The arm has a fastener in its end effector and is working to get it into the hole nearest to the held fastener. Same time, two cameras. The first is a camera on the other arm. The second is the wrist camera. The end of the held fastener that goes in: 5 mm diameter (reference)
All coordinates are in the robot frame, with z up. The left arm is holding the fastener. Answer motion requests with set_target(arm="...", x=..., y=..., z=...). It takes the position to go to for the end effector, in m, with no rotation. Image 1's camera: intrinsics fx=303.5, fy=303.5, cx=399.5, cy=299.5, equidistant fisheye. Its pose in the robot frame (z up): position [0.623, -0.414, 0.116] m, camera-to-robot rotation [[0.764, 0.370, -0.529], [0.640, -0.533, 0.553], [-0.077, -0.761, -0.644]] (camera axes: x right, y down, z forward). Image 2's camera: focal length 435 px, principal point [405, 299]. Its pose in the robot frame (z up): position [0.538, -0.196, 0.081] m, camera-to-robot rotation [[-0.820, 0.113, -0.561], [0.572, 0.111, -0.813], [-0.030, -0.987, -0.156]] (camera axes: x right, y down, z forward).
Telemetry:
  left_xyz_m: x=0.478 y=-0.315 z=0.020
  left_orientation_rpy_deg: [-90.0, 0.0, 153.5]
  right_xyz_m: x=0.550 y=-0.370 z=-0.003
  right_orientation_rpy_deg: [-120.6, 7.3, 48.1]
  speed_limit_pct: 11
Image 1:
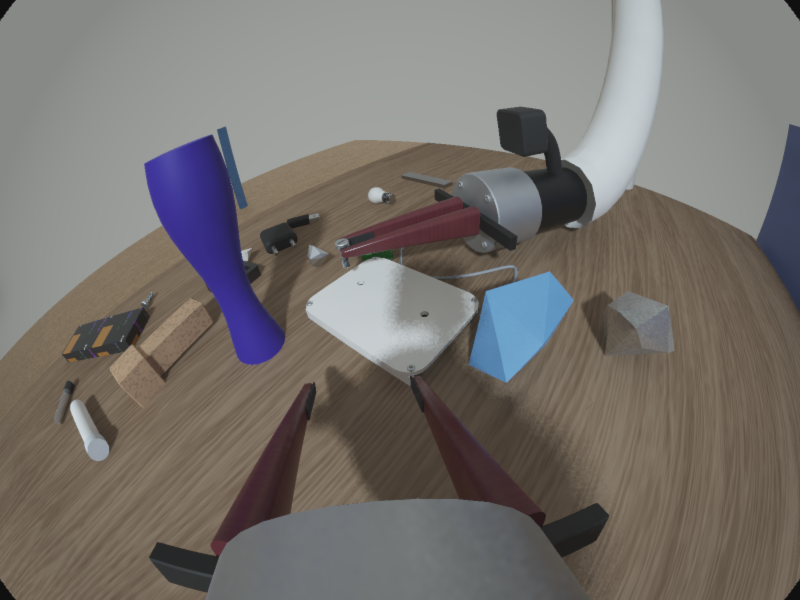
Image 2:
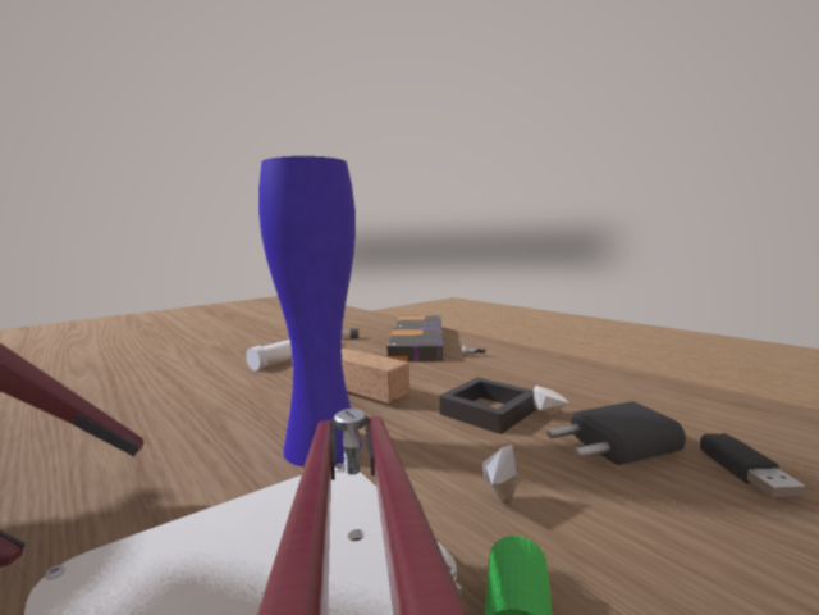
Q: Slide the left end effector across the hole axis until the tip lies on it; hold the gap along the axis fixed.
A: set_target(arm="left", x=0.481, y=-0.308, z=0.020)
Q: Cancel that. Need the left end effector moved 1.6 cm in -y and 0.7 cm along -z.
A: set_target(arm="left", x=0.478, y=-0.331, z=0.013)
